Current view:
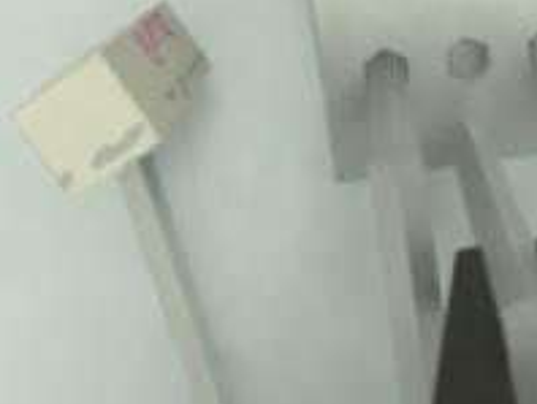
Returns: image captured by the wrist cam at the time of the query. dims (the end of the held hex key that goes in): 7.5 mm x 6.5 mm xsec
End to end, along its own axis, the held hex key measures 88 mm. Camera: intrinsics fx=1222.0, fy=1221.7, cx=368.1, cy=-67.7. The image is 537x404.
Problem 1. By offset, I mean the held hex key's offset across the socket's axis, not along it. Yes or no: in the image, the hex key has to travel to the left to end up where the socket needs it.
No

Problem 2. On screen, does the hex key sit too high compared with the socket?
No

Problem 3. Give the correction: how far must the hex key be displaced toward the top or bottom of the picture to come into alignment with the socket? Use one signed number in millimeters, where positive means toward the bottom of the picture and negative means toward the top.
-10.5 mm
